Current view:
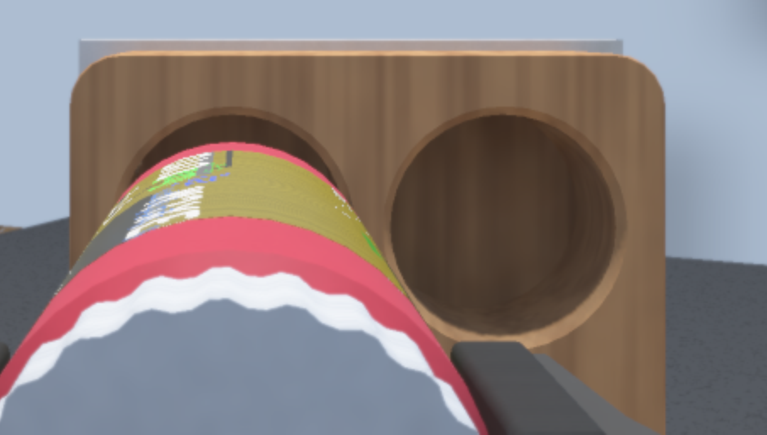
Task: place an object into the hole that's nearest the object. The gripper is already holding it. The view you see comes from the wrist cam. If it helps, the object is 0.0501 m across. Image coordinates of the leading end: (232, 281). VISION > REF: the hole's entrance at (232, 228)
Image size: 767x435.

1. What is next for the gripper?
It's lined up and straight, so slide it straight in.

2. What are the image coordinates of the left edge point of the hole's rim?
(119, 228)

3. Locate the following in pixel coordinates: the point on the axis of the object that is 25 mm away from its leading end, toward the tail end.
(232, 315)

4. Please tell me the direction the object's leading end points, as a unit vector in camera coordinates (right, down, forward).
[0.00, 0.00, 1.00]

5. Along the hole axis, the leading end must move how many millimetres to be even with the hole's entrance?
Unclear from nearly end-on: roughly 56 to 84 mm. A look from the side would settle it.

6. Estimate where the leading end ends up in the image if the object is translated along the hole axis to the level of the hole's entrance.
(232, 226)
